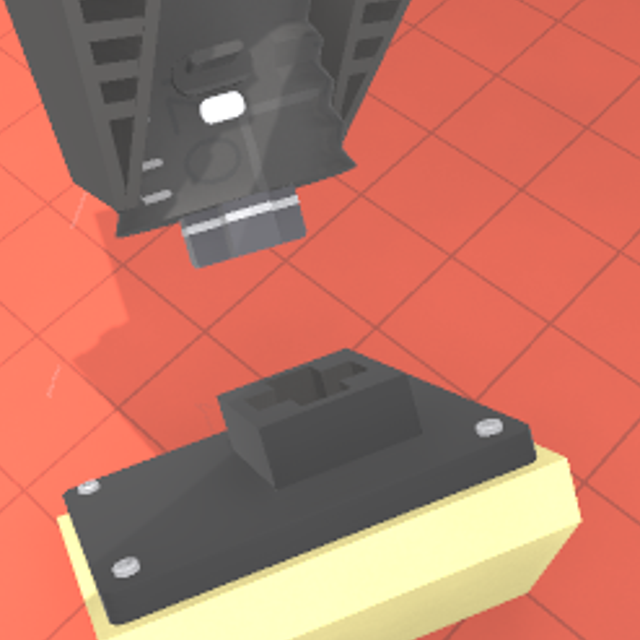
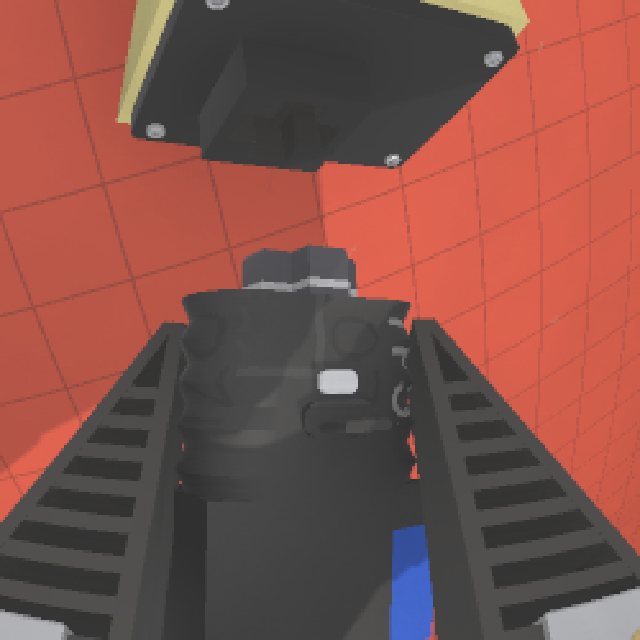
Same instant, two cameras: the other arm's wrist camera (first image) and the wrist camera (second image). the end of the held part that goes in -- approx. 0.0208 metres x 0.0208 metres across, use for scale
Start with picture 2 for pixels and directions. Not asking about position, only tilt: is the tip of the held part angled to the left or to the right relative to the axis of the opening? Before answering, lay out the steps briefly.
Tip at x=299, y=258
50 mm back along its center line: x=299, y=515
If it were straight, that would be at x=330, y=516
The difference has a component of 31.5 px to the left
At about 5.71 px/mm, that's 31.5 / 5.71 = 5.5 mm
Its back end leans asin(5.5 / 50) = 6° that way, so its tip points to the right
Final answer: right

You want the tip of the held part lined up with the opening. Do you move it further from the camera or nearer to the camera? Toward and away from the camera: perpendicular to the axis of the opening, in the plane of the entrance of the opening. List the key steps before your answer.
Picture 2: tip at x=299, y=258, opening at x=285, y=133
Picture 1: tip at x=249, y=253, opening at x=305, y=384
Let g be the gap along the axis, d the offset away from picture 2's camera, and s the offset to the right in picture 2
s ≈ -0.6 mm
In picture 2 it looks 24.7 mm out along the axis: 0.85 g + 0.52 d = 24.7
In picture 1 it looks -3.2 mm across the axis (right is positive): -0.69 d - 0.73 s = -3.2
Solving: g = 25.8 mm, d = 5.3 mm
Final answer: nearer

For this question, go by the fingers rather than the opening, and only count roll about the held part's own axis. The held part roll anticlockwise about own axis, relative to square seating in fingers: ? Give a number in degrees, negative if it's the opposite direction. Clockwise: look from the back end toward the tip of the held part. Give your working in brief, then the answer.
Across its tip, its midline runs from x=254, y=253 to x=341, y=263
Square in the fingers, that would run from x=249, y=259 to x=349, y=257
So it's rolled about 28° clockwise
Final answer: -28

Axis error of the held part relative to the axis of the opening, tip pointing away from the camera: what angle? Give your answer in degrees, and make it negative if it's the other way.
-6
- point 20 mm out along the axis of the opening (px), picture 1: x=276, y=282
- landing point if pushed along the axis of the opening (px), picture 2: x=284, y=146
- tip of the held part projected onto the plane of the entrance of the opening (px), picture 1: x=287, y=383

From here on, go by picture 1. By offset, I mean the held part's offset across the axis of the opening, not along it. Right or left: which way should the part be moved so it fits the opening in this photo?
right

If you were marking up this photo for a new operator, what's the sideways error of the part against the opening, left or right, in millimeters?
Left, 3.1 mm
